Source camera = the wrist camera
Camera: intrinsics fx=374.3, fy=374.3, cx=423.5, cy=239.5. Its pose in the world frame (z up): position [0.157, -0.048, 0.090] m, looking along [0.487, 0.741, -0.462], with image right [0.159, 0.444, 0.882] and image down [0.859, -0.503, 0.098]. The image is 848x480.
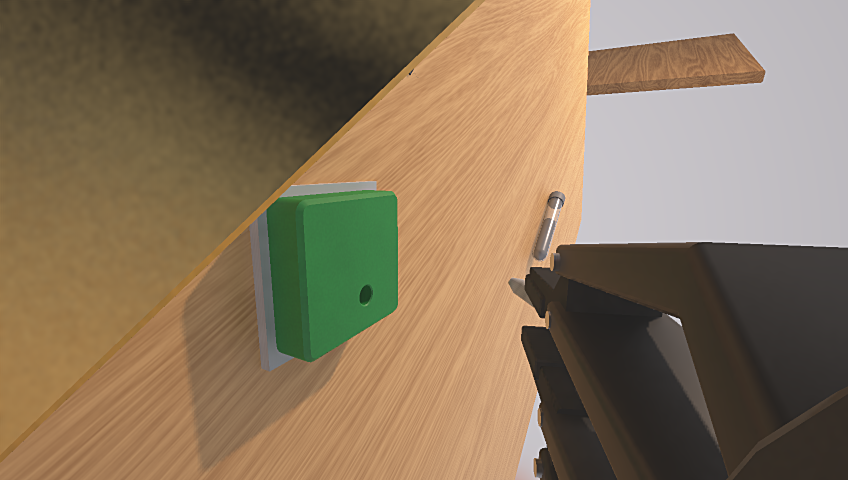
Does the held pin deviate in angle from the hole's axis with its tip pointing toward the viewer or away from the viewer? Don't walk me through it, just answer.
toward
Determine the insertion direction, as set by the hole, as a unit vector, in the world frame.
[0.00, 0.00, -1.00]
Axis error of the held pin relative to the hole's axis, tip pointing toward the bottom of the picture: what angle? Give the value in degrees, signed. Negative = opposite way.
-27
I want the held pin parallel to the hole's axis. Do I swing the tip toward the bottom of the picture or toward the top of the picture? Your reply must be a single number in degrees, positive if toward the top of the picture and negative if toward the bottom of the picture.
-27
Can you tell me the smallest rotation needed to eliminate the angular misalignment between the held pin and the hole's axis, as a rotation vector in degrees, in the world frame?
[-11, -27, 0]
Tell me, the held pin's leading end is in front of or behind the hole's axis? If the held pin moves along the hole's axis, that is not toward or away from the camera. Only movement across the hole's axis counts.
behind
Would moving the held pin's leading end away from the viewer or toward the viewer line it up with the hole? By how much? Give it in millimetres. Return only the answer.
40 mm toward
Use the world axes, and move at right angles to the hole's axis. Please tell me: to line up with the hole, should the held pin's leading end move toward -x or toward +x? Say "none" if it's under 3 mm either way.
-x
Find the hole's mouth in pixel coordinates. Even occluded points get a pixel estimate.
(366, 295)
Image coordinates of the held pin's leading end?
(509, 280)
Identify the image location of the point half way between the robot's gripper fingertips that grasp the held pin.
(556, 310)
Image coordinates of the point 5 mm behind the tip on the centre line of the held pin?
(520, 287)
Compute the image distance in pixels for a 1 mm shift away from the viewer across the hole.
1.7
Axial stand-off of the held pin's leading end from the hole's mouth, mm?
38 mm
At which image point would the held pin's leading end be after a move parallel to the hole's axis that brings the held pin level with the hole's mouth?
(425, 267)
